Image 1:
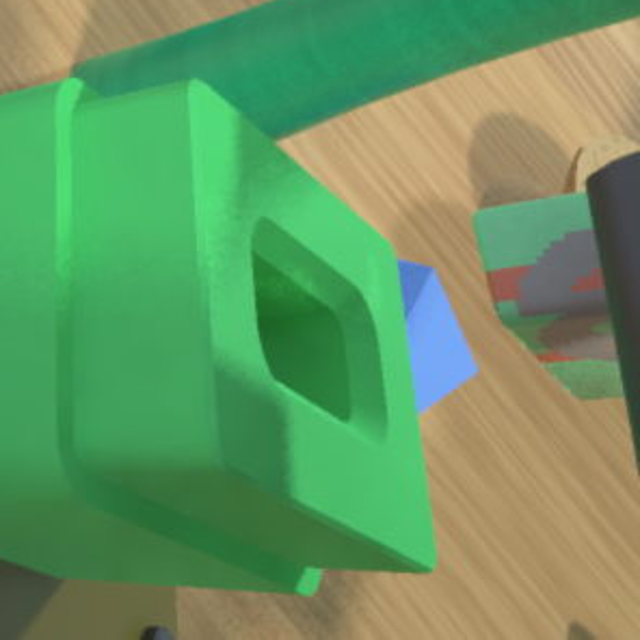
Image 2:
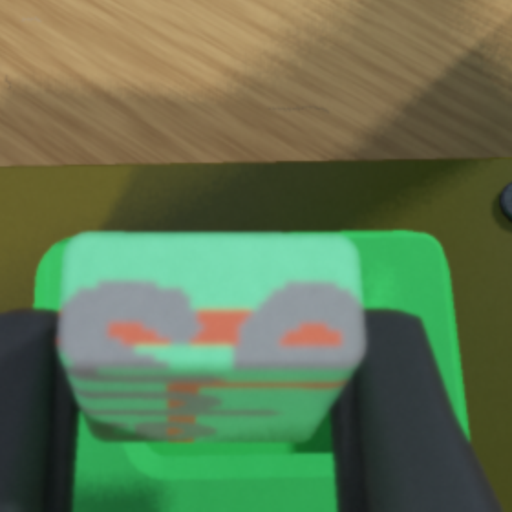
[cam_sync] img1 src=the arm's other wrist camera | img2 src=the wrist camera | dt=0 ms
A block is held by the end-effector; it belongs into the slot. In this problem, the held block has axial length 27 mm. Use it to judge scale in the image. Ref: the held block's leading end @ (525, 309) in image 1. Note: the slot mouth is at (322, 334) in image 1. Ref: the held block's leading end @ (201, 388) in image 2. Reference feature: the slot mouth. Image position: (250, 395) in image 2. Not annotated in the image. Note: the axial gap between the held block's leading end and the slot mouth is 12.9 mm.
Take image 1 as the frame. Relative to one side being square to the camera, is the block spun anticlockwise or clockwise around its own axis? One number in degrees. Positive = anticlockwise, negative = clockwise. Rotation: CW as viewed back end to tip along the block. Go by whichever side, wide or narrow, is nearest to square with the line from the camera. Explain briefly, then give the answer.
Across its tip, its midline runs from (510, 254) to (540, 367)
Square to the camera, that would run from (505, 250) to (546, 369)
So it's rolled about 20° clockwise
Answer: -20
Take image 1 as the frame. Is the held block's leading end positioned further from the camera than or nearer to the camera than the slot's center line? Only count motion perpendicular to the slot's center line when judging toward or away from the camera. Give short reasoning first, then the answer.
Tip at (525, 309), slot at (322, 334)
Gap along the axis ≈ 12.9 mm
Pushed straight in, it lands at (298, 326)
Its miss has a component of 21.8 px nearer to the camera
Scale that way ≈ 5.35 px/mm
Offset = 21.8 / 5.35 = 4.1 mm
Answer: Nearer
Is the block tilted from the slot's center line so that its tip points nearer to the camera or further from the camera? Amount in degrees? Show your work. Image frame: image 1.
If it were straight, the block would be seen about 78° from end-on
It's seen about 81° from end-on
Its back end leans 81 - 78 = 3° further from the camera, so its tip points nearer to the camera
Answer: 3° nearer
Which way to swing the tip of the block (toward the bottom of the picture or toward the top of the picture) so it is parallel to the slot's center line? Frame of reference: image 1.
Up
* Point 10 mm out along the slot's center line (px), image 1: (490, 322)
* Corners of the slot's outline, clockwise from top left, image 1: (260, 233), (367, 314), (380, 428), (270, 358)
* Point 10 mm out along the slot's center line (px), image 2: (254, 382)
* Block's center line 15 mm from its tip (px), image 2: (206, 345)
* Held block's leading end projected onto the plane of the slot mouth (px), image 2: (202, 405)
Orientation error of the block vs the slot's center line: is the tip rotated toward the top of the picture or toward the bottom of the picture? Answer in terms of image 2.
Down
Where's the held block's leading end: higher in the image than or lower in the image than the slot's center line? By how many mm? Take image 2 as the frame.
0.7 mm lower
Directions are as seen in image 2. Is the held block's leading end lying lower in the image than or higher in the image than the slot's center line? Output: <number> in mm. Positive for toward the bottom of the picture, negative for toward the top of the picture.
0.7
